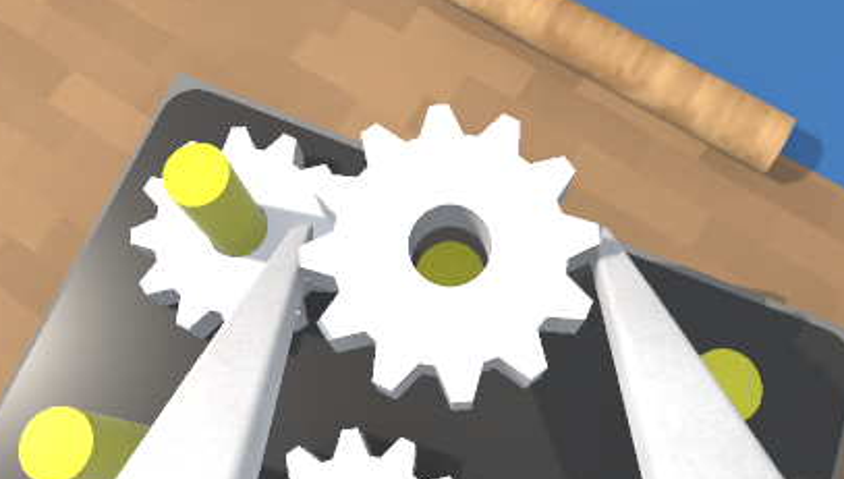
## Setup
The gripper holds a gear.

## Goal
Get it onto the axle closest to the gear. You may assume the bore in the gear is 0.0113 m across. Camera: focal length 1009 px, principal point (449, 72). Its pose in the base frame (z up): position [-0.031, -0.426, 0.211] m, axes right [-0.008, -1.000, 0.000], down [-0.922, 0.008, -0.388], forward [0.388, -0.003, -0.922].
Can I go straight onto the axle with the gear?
Yes. It's lined up and straight, so slide it straight on.
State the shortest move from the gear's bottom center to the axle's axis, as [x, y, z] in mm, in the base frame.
[-0.3, 0.0, 0.0]
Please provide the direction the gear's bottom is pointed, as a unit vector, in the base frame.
[0.00, 0.00, -1.00]
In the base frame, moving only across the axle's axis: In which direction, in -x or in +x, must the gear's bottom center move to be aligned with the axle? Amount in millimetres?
0 mm
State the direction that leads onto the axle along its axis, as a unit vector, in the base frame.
[0.00, 0.00, -1.00]
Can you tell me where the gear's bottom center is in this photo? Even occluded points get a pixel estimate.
(450, 264)
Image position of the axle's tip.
(450, 275)
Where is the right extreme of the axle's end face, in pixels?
(484, 275)
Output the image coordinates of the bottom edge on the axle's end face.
(450, 310)
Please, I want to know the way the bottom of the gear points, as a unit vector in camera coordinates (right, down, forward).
[0.00, 0.39, 0.92]
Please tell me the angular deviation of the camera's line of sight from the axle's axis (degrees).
11 deg
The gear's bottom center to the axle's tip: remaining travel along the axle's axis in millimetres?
Can't tell exactly when looking along the axis: roughly 0 to 15 mm. A side view would help.
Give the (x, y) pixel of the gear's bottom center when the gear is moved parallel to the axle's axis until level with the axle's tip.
(450, 273)
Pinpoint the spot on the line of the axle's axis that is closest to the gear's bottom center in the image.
(450, 266)
